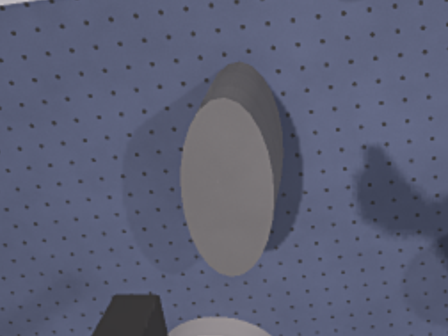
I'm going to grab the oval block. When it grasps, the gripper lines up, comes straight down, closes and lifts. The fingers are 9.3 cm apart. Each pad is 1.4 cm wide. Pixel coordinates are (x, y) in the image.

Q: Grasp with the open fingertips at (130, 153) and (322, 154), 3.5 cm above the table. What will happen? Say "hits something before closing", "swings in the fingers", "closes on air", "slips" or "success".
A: success
